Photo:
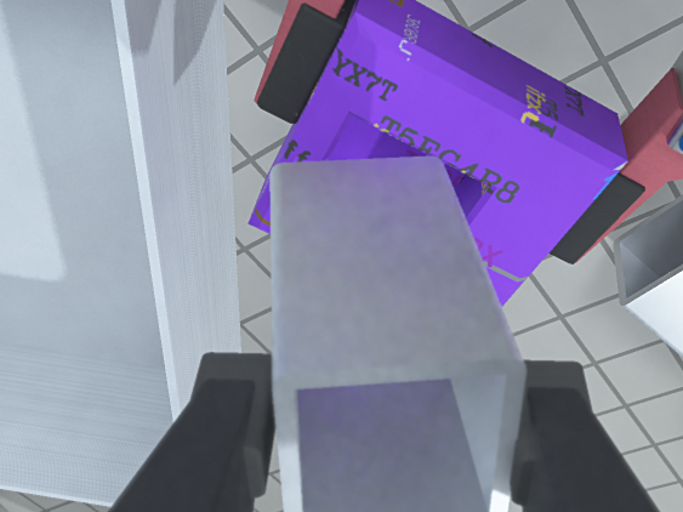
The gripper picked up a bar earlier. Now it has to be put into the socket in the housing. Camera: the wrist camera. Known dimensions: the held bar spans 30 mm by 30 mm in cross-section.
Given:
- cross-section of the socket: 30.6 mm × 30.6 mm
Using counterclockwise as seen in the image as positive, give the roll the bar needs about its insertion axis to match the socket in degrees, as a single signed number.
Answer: -26.9
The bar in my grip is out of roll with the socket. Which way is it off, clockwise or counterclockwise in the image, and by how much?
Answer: Counterclockwise, by 26.9°.
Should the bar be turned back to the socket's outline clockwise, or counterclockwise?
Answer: clockwise
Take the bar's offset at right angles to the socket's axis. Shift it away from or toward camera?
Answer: Away
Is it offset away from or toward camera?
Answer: Toward
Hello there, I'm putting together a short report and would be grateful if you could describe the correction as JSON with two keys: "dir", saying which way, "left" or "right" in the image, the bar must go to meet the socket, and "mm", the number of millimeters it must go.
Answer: {"dir": "right", "mm": 4}
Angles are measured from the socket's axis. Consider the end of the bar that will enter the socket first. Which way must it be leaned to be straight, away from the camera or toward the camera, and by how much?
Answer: Toward the camera, 8.3°
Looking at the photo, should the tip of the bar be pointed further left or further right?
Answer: It should be pointed further right.
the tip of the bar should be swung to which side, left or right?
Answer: right
